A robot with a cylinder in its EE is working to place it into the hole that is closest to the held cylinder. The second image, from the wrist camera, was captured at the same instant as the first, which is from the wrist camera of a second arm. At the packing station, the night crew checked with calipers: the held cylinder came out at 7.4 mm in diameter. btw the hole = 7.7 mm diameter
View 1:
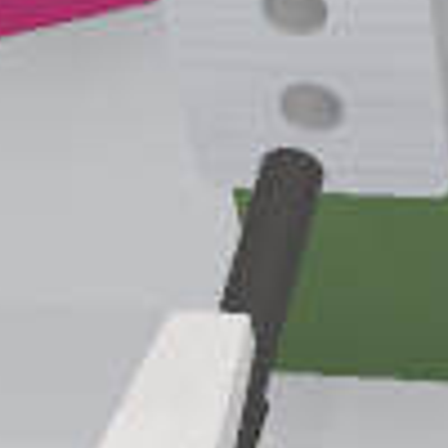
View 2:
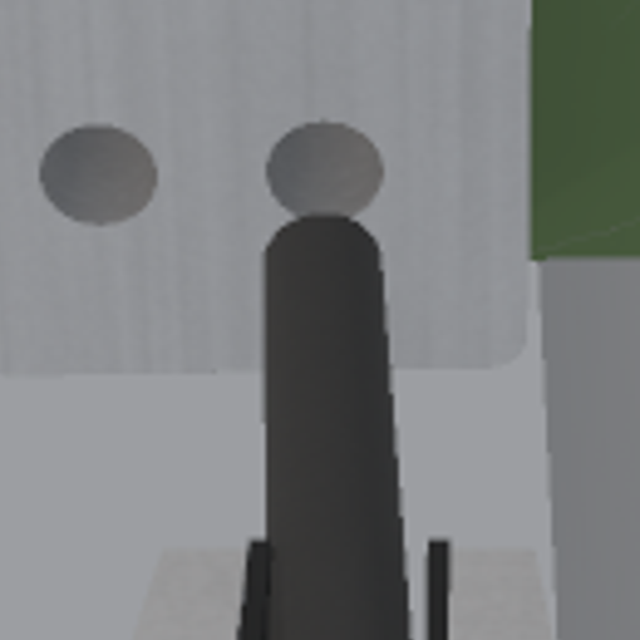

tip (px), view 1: [292, 170]
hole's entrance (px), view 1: [311, 108]
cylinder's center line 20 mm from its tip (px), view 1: [256, 299]
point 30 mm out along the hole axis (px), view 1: [256, 287]
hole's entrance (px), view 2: [324, 172]
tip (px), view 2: [322, 264]
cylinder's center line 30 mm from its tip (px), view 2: [337, 578]
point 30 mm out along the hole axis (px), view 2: [314, 453]
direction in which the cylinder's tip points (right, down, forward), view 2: [-0.07, -0.41, 0.91]
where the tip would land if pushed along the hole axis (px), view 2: [325, 172]
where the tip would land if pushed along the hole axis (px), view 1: [311, 108]
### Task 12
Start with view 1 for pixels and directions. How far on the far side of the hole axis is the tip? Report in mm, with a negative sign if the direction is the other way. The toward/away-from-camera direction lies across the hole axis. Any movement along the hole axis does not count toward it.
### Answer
0.0
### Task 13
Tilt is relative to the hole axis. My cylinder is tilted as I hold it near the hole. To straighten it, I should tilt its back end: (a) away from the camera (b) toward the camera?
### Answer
b
